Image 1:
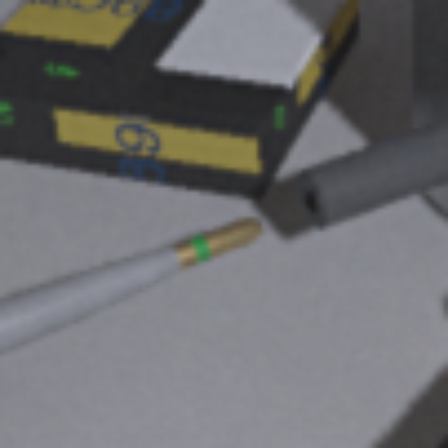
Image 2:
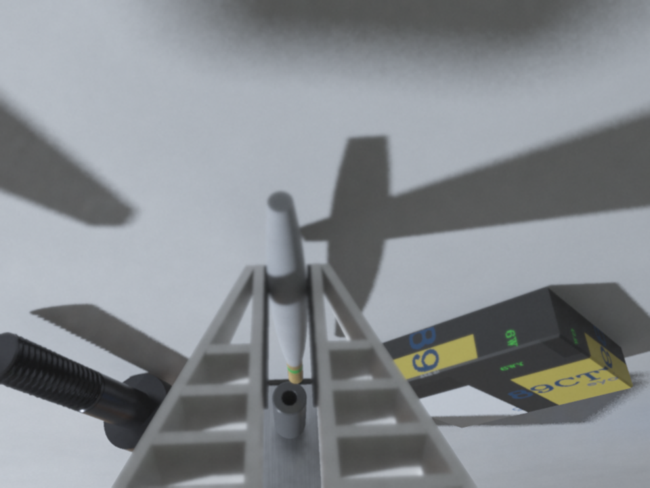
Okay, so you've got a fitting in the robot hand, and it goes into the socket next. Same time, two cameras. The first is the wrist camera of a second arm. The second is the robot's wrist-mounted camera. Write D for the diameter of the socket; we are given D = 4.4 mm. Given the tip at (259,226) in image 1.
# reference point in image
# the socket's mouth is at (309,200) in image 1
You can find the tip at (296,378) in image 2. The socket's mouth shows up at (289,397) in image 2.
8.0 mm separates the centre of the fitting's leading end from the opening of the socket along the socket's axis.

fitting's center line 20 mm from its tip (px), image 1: (142,271)
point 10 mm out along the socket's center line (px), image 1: (252,221)
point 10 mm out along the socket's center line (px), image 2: (289,386)
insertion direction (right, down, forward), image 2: [-0.04, 0.52, 0.85]
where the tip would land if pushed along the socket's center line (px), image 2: (296,387)
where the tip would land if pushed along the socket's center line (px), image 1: (304,209)

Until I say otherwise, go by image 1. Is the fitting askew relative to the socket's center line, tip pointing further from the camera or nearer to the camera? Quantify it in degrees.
1° further

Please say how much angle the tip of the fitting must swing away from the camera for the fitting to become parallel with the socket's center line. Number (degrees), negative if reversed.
-1

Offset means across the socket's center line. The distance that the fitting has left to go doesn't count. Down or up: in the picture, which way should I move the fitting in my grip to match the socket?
up

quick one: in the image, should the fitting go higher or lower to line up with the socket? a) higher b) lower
a

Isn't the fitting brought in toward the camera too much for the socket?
No

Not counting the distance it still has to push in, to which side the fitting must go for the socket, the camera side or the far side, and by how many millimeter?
To the camera side, 3.3 mm.

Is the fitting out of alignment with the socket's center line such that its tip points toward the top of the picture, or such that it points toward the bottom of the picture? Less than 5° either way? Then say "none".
none

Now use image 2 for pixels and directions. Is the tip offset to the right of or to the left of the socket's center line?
right
